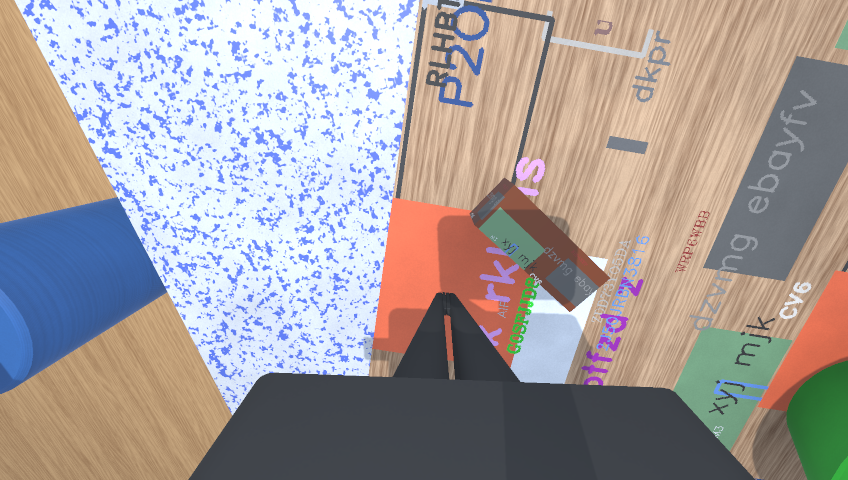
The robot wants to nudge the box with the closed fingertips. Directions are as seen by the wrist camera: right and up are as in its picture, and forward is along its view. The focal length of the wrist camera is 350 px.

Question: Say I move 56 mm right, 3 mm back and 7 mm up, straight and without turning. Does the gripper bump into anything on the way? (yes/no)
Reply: yes

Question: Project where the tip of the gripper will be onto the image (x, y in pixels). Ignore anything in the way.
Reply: (555, 283)

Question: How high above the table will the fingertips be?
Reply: 9 mm

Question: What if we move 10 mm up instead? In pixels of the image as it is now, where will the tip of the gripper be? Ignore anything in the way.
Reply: (445, 275)

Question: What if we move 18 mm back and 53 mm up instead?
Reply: (447, 188)

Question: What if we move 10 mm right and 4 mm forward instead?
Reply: (463, 294)

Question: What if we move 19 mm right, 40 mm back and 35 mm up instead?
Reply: (498, 224)
